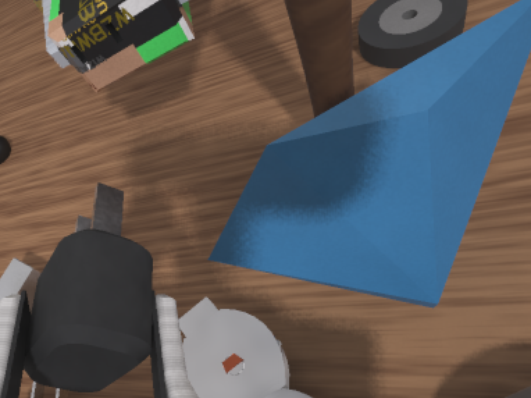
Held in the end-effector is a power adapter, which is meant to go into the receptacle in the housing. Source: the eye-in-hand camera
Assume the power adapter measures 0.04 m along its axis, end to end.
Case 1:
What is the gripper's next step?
Tilt the power adapter's back end 5° to the right and 6° further from the camera, pivoting on its tip. Twist it 33° clockwise, as seen from its back end. Move the power adapter 1.3 mm to the left and 1.9 mm nearer to the camera. Then guide it straight in.
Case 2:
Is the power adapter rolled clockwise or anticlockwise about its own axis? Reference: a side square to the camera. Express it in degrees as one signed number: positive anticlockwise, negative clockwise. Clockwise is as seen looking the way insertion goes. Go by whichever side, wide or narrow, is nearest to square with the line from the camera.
-18
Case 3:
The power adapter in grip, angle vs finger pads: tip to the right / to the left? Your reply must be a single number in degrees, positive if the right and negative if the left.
4
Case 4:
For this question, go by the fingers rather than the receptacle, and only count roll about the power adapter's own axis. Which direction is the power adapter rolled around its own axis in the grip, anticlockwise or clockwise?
Clockwise
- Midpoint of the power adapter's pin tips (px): (99, 204)
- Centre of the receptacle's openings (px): (96, 44)
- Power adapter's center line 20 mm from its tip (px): (91, 276)
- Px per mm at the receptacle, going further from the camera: 3.0
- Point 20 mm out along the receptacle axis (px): (95, 89)
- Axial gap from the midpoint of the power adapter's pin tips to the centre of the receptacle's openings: 57.4 mm
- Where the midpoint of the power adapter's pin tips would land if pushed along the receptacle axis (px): (100, 49)
